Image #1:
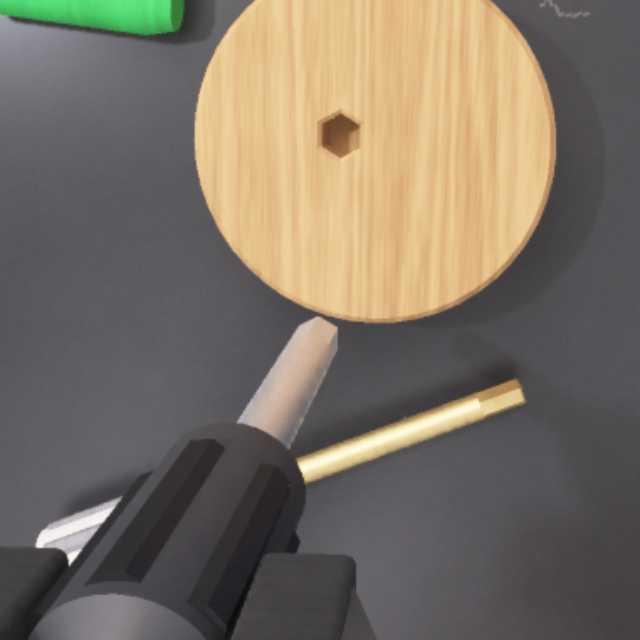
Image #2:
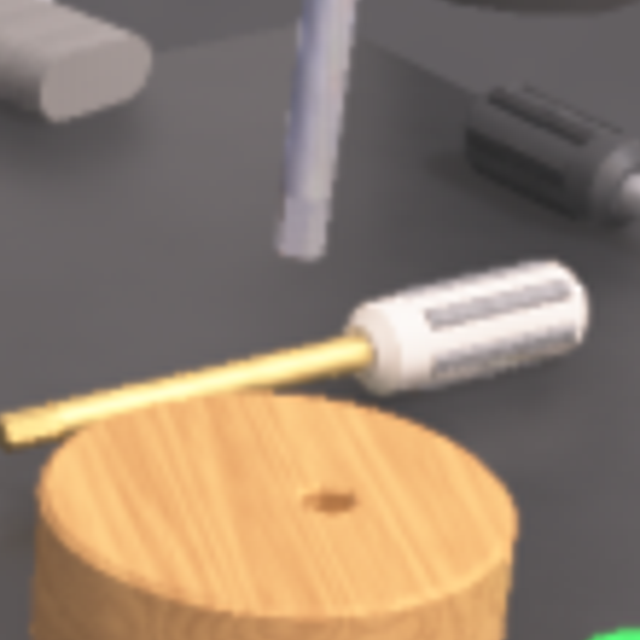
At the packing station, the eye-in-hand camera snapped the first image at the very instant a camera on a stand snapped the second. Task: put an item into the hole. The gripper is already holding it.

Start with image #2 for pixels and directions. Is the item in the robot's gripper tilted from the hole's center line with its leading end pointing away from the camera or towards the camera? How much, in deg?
Towards, 5 deg
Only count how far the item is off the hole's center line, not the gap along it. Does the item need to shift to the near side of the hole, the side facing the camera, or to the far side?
near
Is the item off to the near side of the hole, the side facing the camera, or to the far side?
far
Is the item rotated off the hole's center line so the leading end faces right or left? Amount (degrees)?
Left, 2 deg
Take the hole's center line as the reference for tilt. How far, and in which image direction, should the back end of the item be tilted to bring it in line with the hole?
2° to the left
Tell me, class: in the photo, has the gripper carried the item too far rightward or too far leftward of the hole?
It has carried it too far leftward.
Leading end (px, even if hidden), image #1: (319, 336)
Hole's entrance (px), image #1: (340, 136)
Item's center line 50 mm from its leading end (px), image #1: (251, 457)
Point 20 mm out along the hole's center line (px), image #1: (329, 140)
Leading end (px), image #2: (297, 252)
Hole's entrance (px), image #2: (326, 498)
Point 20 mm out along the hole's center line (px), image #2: (338, 378)
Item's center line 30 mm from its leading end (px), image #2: (321, 67)
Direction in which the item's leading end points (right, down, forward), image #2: [-0.13, 0.94, 0.32]
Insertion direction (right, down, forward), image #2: [-0.10, 0.91, 0.40]
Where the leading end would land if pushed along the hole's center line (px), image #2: (285, 398)
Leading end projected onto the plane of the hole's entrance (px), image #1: (333, 306)
